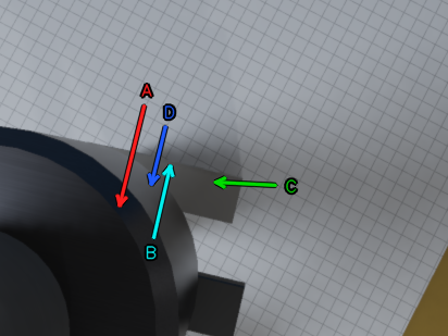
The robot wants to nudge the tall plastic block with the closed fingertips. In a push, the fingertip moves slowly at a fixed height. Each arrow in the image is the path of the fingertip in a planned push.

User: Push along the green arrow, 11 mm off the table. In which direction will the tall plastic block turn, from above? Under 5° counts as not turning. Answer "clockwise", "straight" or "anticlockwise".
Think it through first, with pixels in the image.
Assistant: The push goes from (275, 185) to (215, 182).
In the image, it goes mostly left.
The center of mass is at (173, 181). Projected to the push's height, it's at (181, 180).
The push's line passes through the center of mass.
Pushing left, through the center of mass, slides it with almost no turn.
Answer: straight
